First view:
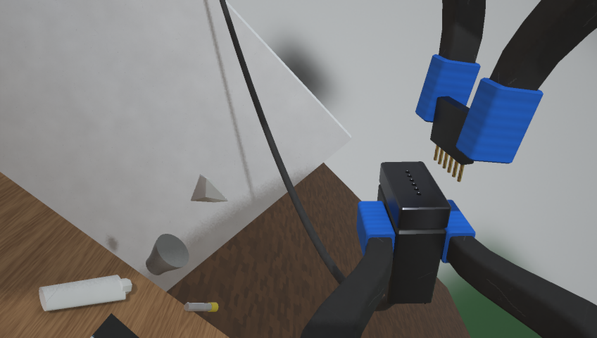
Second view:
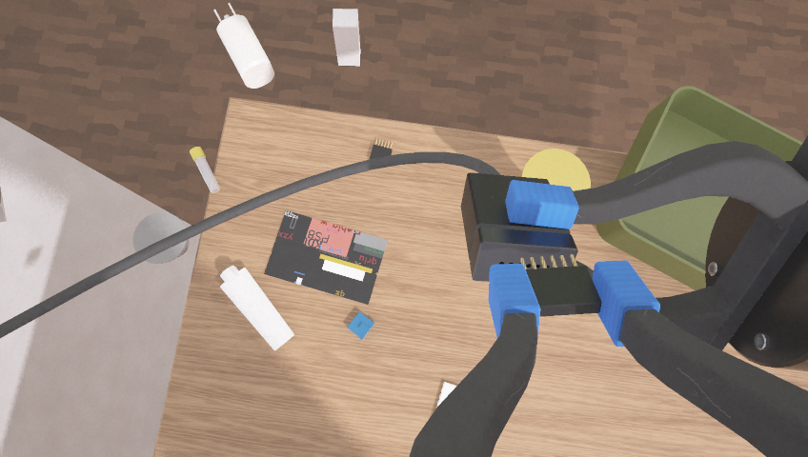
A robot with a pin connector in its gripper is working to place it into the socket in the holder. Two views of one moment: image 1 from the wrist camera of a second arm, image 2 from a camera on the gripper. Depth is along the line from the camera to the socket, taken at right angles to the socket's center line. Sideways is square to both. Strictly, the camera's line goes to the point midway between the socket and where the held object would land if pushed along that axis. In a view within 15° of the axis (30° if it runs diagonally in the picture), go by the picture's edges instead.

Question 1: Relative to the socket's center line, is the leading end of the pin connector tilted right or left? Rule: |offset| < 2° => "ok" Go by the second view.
ok

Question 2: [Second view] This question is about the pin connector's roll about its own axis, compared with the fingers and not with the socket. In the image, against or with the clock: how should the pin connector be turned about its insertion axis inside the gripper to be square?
with the clock

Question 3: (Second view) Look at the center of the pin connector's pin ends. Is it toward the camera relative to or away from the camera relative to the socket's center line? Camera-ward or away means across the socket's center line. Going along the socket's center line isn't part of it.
Toward

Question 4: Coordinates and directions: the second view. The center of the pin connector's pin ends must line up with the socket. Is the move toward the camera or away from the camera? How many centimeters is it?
Away, 0.59 cm

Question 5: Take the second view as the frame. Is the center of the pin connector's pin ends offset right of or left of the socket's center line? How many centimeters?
Right, 0.62 cm

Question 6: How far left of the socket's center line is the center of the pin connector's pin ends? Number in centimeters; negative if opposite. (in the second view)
-0.62

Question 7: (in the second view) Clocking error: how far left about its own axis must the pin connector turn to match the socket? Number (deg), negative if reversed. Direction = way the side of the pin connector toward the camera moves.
-11

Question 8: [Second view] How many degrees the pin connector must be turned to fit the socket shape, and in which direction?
11° clockwise
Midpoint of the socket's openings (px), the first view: (412, 182)
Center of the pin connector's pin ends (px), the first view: (446, 169)
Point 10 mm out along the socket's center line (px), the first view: (417, 152)
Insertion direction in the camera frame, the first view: [0.02, 0.87, 0.49]
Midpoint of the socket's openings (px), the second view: (524, 265)
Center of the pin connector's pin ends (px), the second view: (546, 257)
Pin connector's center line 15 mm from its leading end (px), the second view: (560, 297)
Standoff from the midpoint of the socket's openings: 0.57 cm
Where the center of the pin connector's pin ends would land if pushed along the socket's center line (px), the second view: (542, 243)
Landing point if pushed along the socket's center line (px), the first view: (443, 186)

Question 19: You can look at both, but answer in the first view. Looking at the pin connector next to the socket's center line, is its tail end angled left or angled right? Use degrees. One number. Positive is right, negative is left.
0
